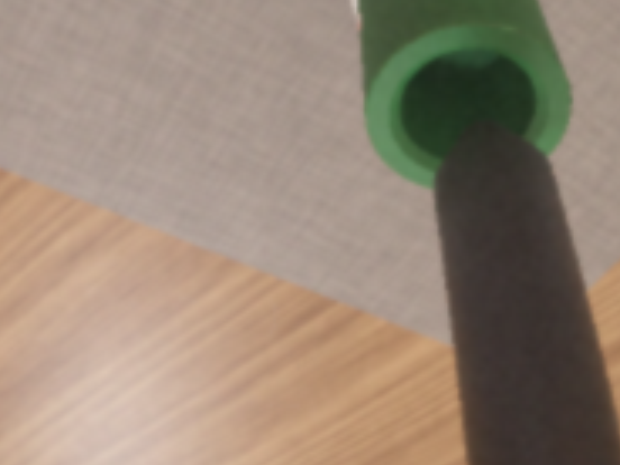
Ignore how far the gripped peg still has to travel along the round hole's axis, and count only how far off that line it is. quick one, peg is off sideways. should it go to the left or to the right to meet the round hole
to the left
